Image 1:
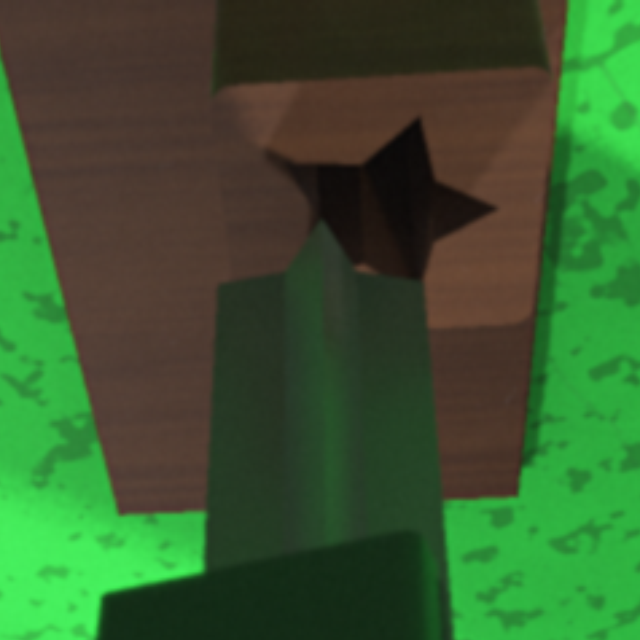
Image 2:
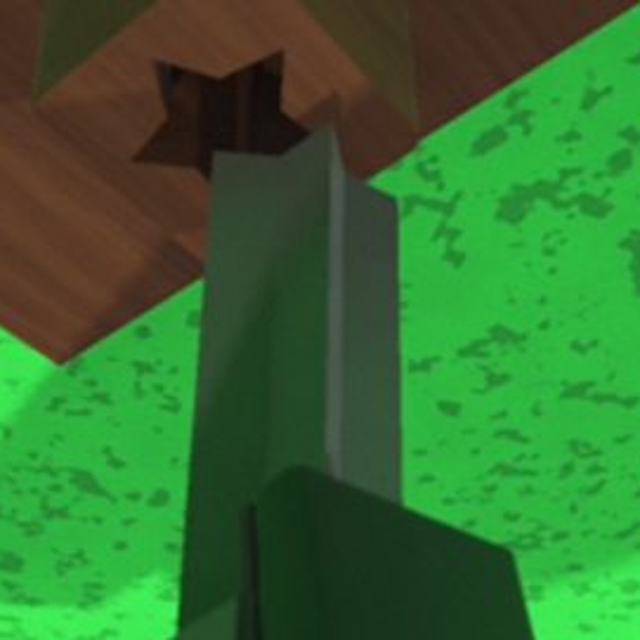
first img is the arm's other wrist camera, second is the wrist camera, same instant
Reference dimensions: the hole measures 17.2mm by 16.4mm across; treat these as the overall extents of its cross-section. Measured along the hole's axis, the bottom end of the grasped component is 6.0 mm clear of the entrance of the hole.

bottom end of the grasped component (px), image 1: [320, 307]
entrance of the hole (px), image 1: [382, 215]
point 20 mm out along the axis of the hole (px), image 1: [394, 402]
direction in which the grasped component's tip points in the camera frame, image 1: [0.00, -0.80, 0.60]
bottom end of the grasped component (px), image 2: [297, 194]
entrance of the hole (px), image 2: [225, 128]
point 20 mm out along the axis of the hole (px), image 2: [221, 309]
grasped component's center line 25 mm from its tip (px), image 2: [288, 447]
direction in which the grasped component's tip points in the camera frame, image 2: [0.06, -0.88, 0.47]
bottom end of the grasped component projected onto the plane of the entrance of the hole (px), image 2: [296, 143]
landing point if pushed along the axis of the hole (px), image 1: [319, 255]

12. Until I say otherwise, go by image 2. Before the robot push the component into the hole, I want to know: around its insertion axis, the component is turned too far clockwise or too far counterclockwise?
Too far counterclockwise

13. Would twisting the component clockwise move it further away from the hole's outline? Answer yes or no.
No

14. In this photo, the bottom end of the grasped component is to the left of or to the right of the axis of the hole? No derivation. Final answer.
right

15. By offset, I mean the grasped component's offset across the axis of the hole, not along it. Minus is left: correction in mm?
-5.9 mm

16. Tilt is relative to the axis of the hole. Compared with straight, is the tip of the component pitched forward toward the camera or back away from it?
The tip is pitched forward toward the camera.

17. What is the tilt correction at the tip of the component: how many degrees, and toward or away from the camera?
2° away from the camera

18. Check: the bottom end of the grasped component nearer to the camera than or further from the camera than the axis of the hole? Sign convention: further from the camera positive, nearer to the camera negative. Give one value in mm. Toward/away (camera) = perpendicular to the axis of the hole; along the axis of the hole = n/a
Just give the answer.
1.6

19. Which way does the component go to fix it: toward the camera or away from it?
Toward the camera, 1.6 mm.

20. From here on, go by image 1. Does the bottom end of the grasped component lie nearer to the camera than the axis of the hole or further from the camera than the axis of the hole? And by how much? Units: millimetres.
further, 3.5 mm

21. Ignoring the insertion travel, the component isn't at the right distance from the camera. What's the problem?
It's too far from the camera.
